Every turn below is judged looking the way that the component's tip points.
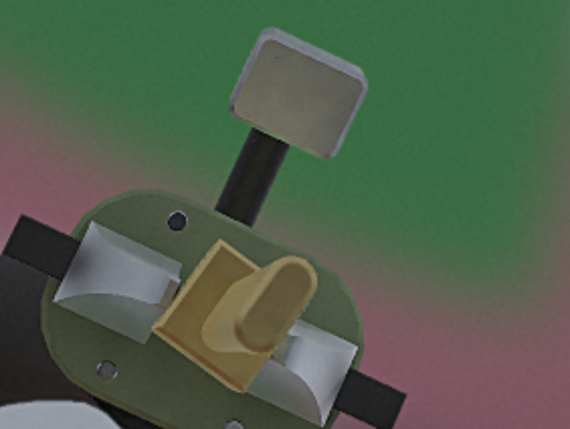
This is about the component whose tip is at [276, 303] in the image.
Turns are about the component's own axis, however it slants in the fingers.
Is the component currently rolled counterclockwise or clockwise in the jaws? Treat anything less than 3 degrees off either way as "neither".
Counterclockwise
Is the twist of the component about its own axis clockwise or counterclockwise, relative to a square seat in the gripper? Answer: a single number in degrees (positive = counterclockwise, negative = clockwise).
11.3
